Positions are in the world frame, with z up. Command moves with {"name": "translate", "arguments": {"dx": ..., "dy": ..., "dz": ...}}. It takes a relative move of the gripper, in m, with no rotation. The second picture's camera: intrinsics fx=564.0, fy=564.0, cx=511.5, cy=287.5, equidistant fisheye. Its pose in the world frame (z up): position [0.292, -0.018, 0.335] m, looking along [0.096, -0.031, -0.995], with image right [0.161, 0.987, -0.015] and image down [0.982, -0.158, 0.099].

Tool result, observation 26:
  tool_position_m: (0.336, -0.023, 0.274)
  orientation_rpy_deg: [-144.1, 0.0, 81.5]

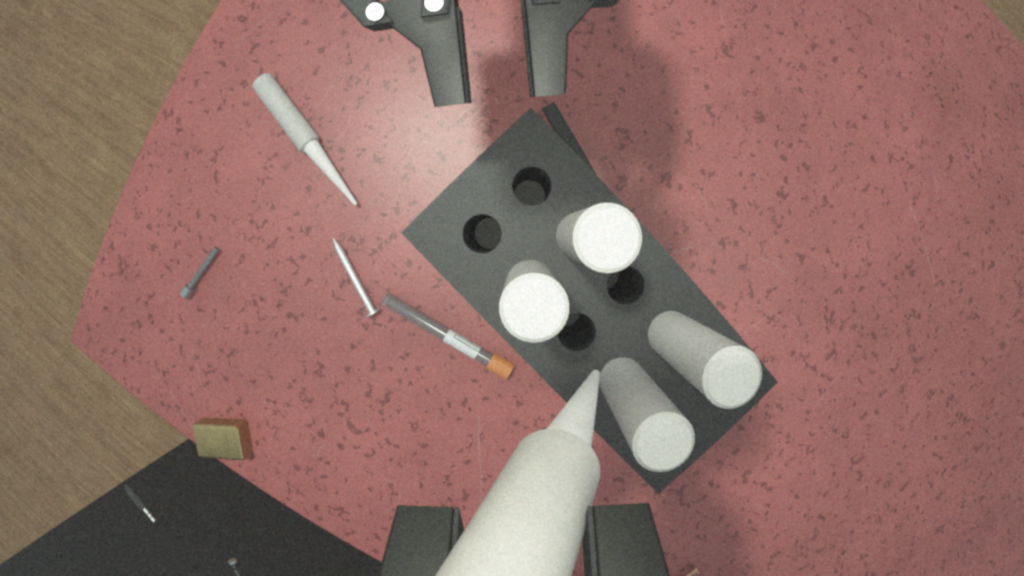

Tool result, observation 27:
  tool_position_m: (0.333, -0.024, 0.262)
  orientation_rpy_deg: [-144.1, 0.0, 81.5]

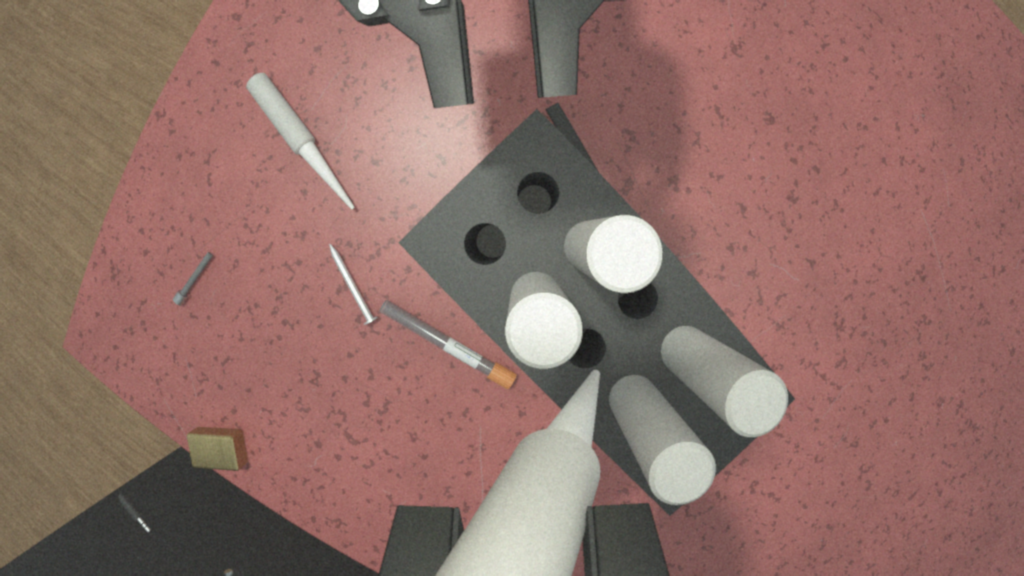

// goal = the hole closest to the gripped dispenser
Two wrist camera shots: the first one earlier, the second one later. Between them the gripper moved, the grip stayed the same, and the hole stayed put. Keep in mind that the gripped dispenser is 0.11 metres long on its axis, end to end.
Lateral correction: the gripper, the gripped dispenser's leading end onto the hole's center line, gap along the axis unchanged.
{"name": "translate", "arguments": {"dx": 0.000, "dy": 0.001, "dz": 0.000}}
